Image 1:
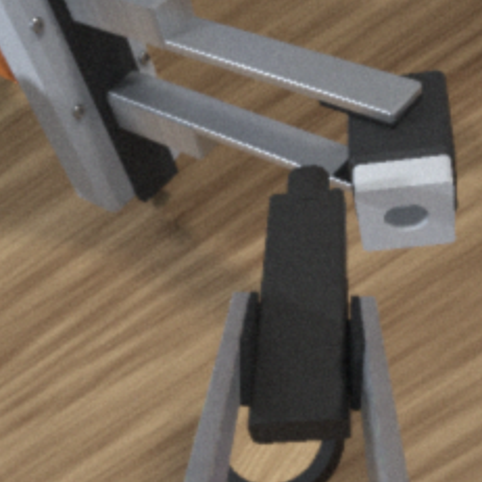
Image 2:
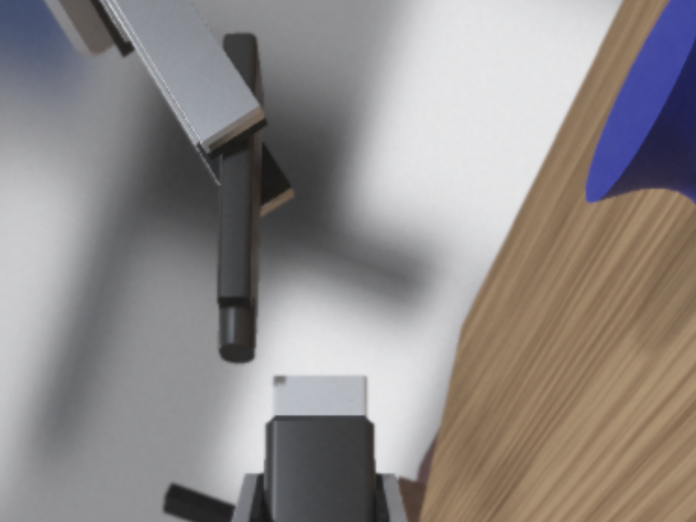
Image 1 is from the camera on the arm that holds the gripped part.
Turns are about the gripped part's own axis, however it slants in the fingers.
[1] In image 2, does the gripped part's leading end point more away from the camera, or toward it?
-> Toward
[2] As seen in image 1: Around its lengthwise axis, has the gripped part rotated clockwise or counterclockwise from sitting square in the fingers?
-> Counterclockwise
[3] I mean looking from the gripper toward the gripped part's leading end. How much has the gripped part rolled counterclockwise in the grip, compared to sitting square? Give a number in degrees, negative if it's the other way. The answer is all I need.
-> 10
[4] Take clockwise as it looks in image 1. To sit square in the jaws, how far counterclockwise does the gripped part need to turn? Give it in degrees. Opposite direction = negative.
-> -10
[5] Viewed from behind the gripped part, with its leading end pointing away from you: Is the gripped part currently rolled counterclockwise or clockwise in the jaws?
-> Counterclockwise
